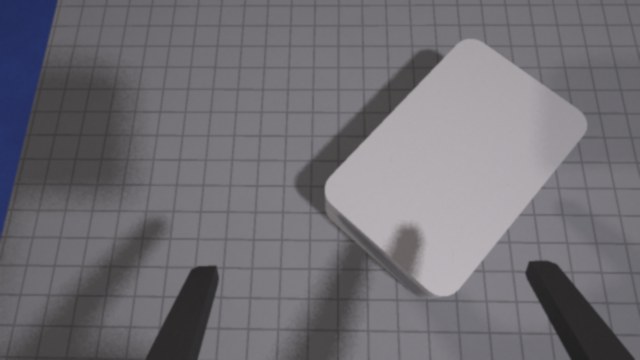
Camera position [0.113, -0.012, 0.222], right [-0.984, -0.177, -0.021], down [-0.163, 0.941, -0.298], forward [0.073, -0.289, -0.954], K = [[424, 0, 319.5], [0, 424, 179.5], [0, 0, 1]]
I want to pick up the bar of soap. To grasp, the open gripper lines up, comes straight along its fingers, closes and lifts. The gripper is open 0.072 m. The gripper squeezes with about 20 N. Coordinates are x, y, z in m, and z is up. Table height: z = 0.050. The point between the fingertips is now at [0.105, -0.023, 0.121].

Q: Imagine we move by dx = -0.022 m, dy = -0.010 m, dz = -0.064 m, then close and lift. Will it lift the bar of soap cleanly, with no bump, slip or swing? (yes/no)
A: no
